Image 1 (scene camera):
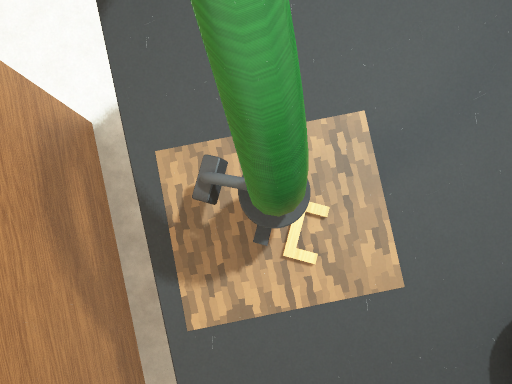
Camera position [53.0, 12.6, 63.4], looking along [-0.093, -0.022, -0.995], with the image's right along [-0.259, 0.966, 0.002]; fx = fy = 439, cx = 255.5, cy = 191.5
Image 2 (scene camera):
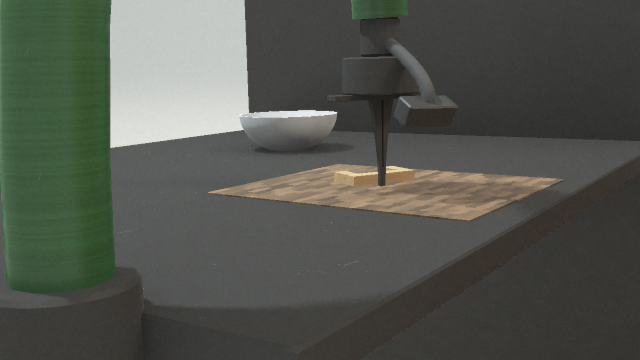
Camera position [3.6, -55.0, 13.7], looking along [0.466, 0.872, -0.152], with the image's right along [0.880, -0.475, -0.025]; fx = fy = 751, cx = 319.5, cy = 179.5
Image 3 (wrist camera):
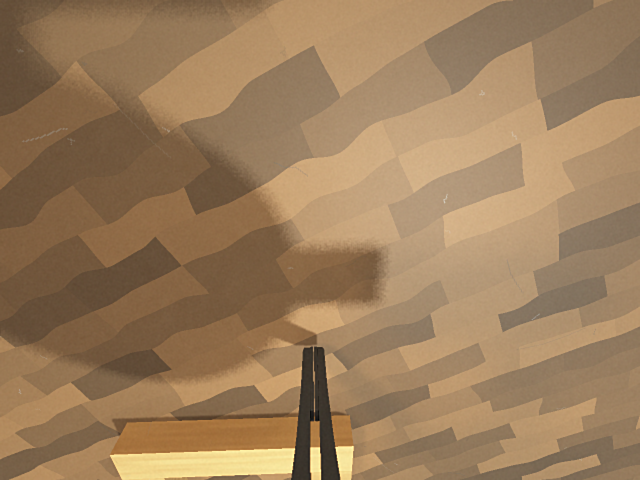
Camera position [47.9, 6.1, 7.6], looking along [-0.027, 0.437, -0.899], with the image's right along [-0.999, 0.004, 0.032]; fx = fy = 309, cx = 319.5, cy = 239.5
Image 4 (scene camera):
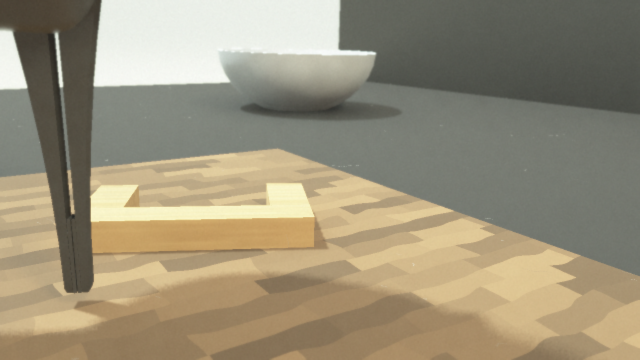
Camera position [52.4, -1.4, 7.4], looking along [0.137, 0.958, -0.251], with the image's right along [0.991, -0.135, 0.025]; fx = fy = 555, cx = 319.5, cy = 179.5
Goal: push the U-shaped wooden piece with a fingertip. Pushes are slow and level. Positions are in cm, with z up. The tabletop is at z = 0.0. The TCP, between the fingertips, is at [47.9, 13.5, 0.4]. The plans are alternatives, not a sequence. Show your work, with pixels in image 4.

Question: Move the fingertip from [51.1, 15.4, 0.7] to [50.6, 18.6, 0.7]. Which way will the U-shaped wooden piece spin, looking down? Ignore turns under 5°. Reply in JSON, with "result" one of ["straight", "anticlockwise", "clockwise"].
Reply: Center of mass: [198, 218]
Path: [202, 249] to [195, 217]
Looking along the push, its line passes 0.1 cm left of the center of mass.
That leaves almost no lever to turn it.
Answer: {"result": "straight"}

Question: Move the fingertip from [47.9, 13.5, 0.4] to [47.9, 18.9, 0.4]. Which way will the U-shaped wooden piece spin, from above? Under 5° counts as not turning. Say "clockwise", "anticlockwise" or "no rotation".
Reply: Center of mass: [198, 218]
Path: [79, 289] to [121, 224]
Looking along the push, its line passes 2.8 cm left of the center of mass.
Pushing on the left turns it clockwise.
Answer: clockwise

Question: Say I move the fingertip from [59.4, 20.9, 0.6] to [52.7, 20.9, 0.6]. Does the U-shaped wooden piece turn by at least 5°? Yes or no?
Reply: Center of mass: [198, 218]
Path: [406, 199] to [251, 202]
Looking along the push, its line passes 2.0 cm right of the center of mass.
Pushing on the right turns it counterclockwise.
Answer: Yes
